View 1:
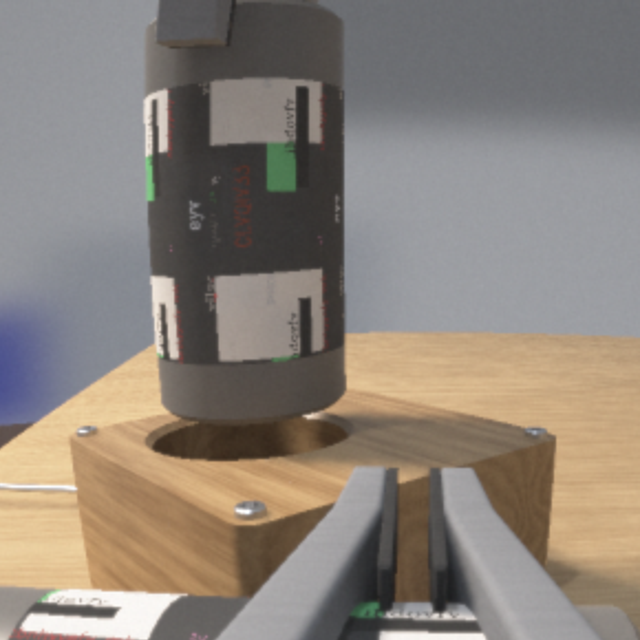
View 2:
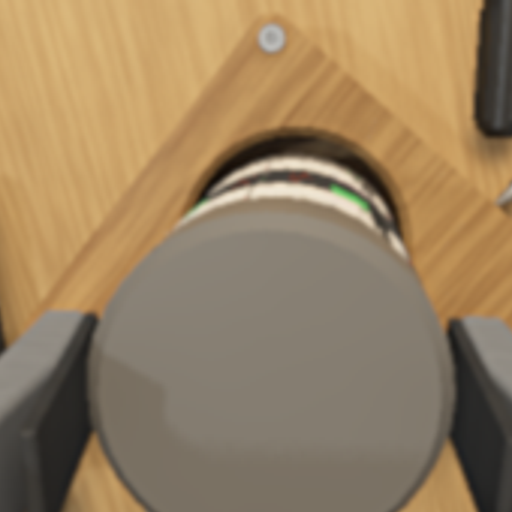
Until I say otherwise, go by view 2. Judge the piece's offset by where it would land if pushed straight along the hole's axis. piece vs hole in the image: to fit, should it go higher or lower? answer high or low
high
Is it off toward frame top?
No
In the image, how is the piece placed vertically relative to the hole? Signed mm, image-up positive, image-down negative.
-2 mm
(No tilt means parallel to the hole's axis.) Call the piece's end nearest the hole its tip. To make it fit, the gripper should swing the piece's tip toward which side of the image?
Left
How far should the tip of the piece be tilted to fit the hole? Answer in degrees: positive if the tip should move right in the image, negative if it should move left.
-3°
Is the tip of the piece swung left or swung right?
It's swung right.
